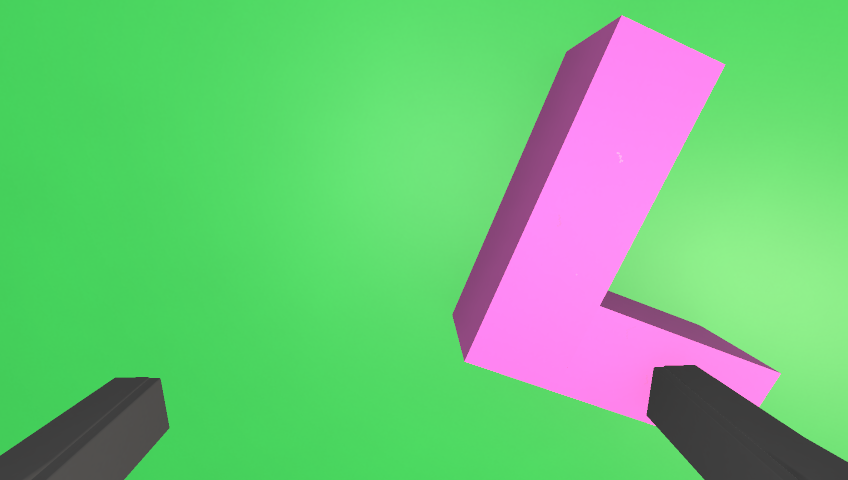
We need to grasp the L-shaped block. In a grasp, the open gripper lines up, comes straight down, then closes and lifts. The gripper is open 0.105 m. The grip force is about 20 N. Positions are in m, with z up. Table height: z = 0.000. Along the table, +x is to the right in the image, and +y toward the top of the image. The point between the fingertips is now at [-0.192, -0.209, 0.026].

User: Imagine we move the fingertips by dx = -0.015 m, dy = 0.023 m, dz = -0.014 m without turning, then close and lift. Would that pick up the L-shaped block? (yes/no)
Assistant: no

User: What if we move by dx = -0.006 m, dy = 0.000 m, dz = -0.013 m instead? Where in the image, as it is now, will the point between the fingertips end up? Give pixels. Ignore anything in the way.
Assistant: [388, 365]

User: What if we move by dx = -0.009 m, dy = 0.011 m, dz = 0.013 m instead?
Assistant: [360, 391]

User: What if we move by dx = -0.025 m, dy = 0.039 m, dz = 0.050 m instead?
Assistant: [9, 364]

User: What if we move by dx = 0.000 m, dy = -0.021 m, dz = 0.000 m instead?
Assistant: [413, 478]

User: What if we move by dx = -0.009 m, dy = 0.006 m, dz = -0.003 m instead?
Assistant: [369, 365]
